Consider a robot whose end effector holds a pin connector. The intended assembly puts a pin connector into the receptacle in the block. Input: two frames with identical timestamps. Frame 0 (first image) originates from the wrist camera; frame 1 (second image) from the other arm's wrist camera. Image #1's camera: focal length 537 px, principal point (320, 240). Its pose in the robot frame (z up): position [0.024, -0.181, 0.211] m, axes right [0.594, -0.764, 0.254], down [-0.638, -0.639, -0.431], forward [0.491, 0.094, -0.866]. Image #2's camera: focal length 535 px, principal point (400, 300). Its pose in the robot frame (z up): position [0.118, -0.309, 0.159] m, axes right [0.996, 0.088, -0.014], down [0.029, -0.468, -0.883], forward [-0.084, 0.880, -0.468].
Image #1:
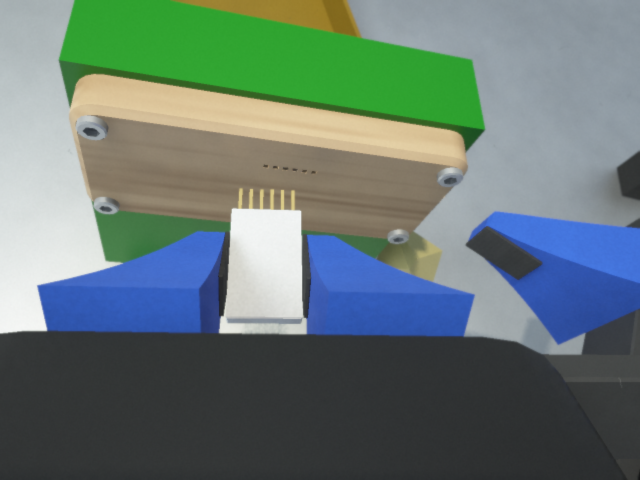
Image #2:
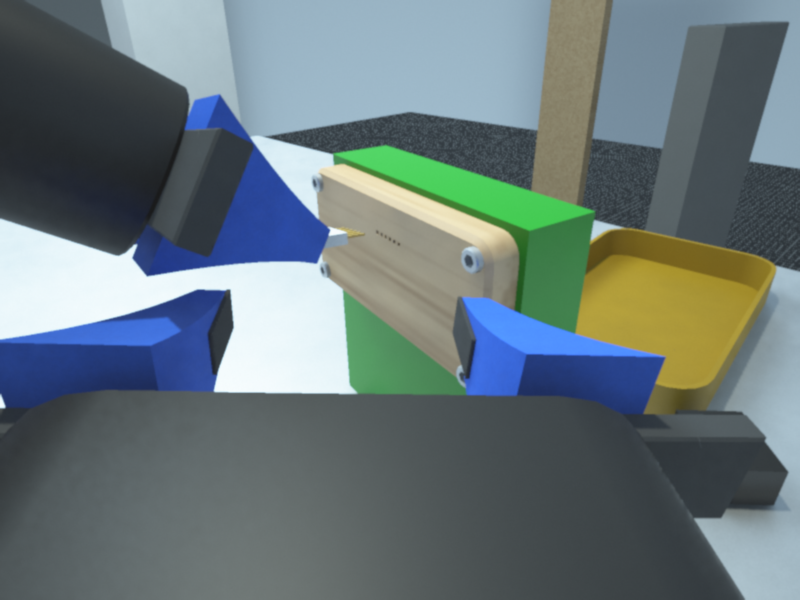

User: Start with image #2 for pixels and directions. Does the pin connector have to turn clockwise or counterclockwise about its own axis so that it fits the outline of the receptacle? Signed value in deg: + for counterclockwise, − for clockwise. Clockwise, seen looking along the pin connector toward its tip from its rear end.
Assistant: -9
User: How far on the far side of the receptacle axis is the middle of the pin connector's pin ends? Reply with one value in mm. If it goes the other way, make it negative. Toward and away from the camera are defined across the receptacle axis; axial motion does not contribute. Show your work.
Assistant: Image #2: tip at (354, 231), receptacle at (387, 238)
Image #1: tip at (267, 190), receptacle at (290, 169)
Let g be the gap along the axis, d the offset away from image #2's camera, and s the offset downward in image #2
s ≈ -4.6 mm
In image #2 it looks 9.7 mm out along the axis: 0.87 g + 0.49 d + 0.01 s = 9.7
In image #1 it looks -5.7 mm across the axis (right is positive): -0.98 d + 0.21 s = -5.7
Solving: g = 8.5 mm, d = 4.8 mm
Answer: +4.8
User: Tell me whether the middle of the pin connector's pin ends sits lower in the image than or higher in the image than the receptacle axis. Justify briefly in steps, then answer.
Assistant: Tip at (354, 231), receptacle at (387, 238)
Gap along the axis ≈ 8.5 mm
Pushed straight in, it lands at (377, 225)
Its miss has a component of 14.5 px toward the top of the picture
Scale that way ≈ 3.13 px/mm
Offset = 14.5 / 3.13 = 4.6 mm
Answer: higher
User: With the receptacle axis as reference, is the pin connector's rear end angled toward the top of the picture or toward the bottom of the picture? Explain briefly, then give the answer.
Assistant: Tip at (354, 231)
10 mm back along its center line: (325, 236)
If it were straight, that would be at (325, 238)
The difference has a component of 2.0 px toward the top of the picture
At about 3.28 px/mm, that's 2.0 / 3.28 = 0.6 mm
Its rear end leans asin(0.6 / 10) = 3° that way, so its tip points toward the bottom of the picture
Answer: up
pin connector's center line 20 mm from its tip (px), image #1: (265, 262)
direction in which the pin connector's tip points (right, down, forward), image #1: [-0.03, -0.87, 0.50]
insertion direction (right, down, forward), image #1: [-0.02, -0.90, 0.44]
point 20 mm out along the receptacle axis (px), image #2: (331, 252)
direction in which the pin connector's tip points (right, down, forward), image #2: [0.83, -0.21, 0.51]
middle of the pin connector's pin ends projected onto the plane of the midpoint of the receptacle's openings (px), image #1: (267, 161)
